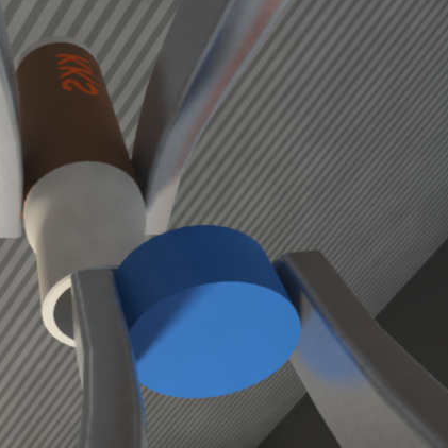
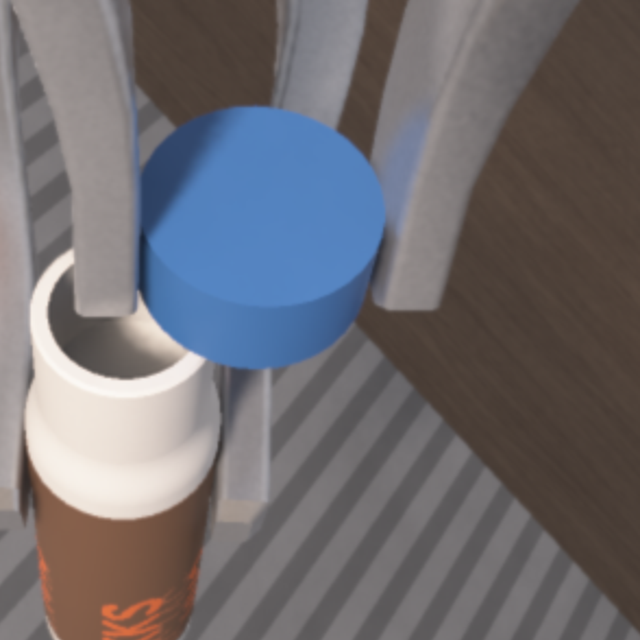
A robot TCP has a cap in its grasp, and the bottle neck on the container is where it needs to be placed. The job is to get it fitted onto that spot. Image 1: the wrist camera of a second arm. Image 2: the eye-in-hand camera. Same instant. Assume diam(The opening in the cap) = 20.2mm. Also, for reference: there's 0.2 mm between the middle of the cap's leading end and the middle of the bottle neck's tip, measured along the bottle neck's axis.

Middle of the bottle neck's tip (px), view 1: (103, 311)
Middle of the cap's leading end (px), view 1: (189, 284)
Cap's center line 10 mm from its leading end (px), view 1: (207, 335)
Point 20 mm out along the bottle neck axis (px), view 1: (126, 425)
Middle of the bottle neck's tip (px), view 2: (125, 310)
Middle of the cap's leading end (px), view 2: (250, 269)
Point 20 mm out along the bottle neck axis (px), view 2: (128, 188)
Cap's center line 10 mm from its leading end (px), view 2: (259, 210)
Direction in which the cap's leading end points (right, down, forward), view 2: [-0.04, 0.58, 0.81]
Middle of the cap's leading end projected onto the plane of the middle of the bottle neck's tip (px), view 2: (250, 270)
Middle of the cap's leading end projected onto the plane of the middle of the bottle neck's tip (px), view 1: (188, 283)
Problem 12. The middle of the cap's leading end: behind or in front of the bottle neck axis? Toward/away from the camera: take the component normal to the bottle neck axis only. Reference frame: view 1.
In front
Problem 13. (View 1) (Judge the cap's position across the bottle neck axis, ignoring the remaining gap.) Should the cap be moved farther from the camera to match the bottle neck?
Yes
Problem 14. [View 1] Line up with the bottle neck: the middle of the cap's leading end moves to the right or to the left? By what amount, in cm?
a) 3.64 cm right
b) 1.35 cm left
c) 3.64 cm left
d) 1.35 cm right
b
